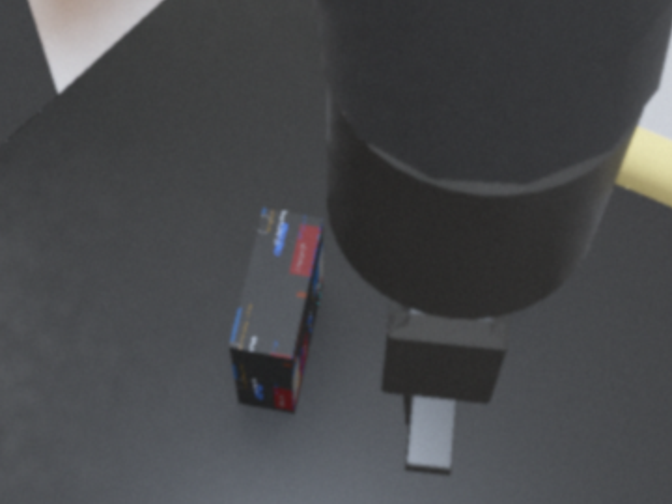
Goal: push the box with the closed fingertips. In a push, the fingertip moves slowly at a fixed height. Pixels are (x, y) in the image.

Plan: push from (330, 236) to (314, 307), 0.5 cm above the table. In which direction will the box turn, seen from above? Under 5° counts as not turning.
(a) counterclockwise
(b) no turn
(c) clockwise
c
